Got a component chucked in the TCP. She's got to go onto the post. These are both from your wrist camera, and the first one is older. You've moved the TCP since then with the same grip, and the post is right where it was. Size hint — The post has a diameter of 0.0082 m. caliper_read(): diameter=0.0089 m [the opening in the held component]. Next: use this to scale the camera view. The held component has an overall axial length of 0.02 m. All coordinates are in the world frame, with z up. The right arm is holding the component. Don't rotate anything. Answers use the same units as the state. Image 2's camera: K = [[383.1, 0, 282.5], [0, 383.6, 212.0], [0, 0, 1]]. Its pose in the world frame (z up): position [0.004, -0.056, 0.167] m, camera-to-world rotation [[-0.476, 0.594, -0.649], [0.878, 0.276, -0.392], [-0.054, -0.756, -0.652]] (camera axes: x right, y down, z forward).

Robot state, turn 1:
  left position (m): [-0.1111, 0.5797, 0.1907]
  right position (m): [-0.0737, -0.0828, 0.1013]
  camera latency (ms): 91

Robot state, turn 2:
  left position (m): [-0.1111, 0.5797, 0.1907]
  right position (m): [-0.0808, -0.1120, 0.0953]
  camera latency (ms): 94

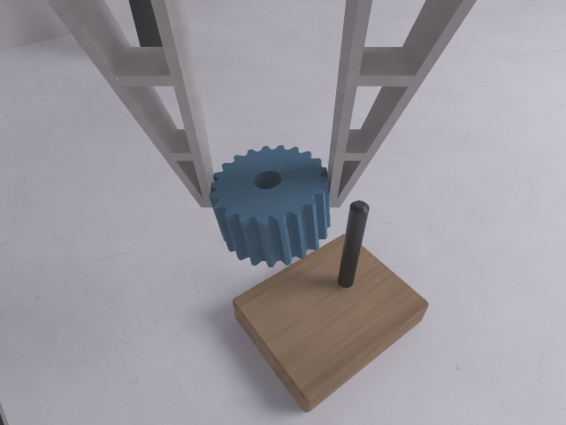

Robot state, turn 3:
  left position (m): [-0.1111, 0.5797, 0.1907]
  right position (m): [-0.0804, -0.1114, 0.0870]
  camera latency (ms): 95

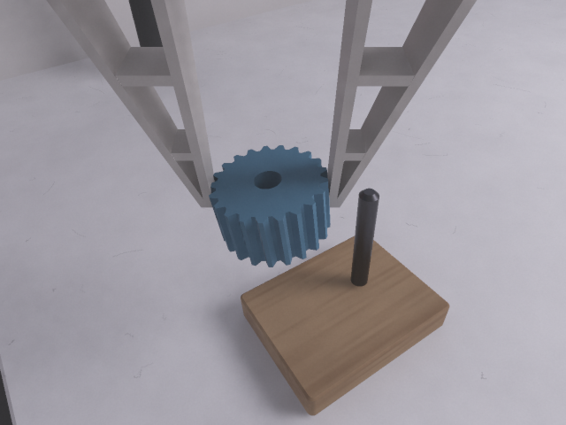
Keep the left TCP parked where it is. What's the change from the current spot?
[0.0000, 0.0000, 0.0000]
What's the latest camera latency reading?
95 ms
